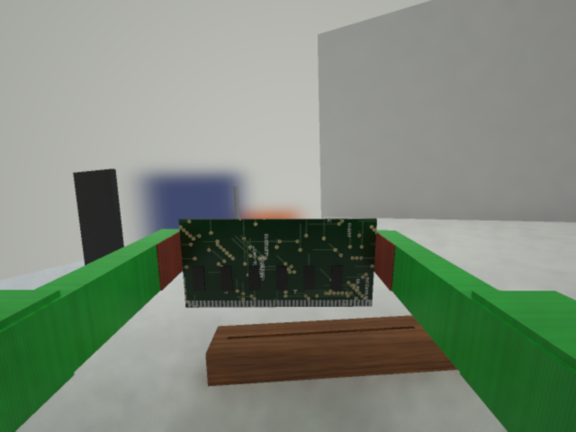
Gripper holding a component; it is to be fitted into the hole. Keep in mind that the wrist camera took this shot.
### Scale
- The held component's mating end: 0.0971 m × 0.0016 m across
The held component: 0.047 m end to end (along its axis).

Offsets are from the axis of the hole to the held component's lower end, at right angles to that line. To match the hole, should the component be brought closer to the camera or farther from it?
Closer

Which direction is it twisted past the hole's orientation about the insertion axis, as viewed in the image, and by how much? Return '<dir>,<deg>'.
clockwise,2

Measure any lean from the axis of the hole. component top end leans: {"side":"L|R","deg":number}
{"side":"R","deg":2}

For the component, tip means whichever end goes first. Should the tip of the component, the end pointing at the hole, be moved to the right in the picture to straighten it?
Yes

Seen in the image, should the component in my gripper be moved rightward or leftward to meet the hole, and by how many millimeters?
Rightward, 22 mm

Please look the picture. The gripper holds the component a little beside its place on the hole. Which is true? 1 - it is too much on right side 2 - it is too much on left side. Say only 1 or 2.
2

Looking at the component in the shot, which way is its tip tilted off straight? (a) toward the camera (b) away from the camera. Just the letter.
b

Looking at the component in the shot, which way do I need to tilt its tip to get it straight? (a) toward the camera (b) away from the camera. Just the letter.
a

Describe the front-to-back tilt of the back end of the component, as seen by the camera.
Leaning toward the camera
